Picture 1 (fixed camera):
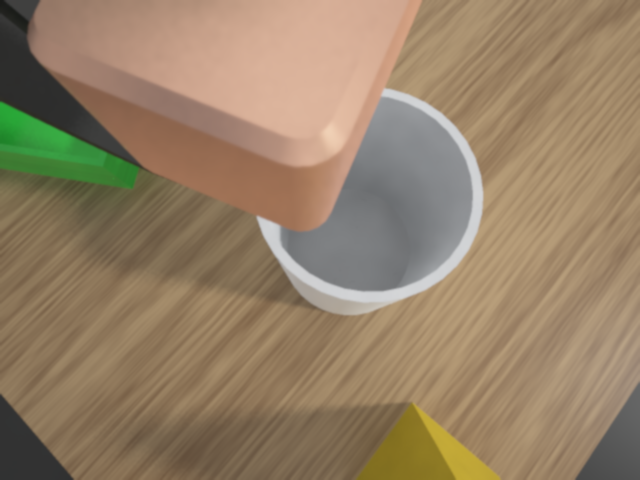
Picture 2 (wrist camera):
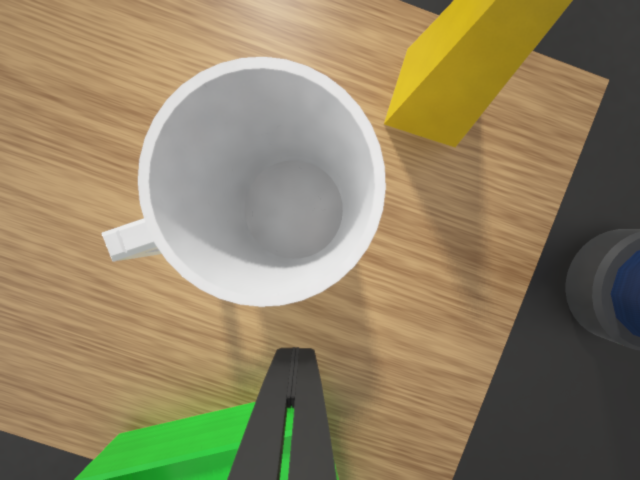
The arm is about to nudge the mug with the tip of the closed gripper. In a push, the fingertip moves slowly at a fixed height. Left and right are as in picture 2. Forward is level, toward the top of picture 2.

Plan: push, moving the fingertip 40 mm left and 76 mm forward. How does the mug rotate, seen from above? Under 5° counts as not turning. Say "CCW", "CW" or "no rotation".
CW

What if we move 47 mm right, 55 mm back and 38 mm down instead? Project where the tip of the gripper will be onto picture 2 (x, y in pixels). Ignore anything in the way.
[370, 400]

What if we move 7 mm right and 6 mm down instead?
[309, 346]

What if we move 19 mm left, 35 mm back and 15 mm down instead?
[266, 397]

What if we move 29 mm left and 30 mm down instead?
[255, 327]

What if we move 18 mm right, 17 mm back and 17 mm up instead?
[333, 410]

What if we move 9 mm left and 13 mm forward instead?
[279, 327]

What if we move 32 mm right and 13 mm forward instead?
[359, 328]
